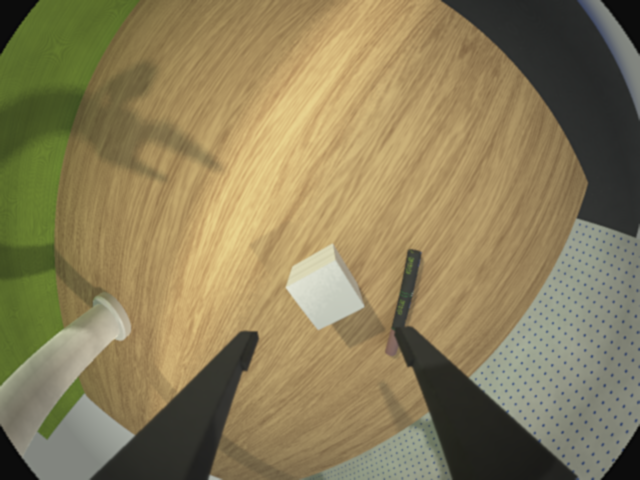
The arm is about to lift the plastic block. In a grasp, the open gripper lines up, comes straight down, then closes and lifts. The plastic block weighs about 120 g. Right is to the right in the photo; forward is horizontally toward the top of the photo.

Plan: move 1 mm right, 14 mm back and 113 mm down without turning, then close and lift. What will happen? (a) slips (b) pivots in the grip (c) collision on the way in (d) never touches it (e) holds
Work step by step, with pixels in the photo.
Open fingertips: (291, 270) and (359, 268)
Their height above the table: 33 mm
Way in: clear.
The fingers overlap it by 17 mm from their tips.
They meet a corner or a slope.
That's too steep for friction to hold.
Answer: a

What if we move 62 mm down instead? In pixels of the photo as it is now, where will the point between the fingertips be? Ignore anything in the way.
(325, 278)

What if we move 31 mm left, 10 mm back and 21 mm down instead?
(270, 325)
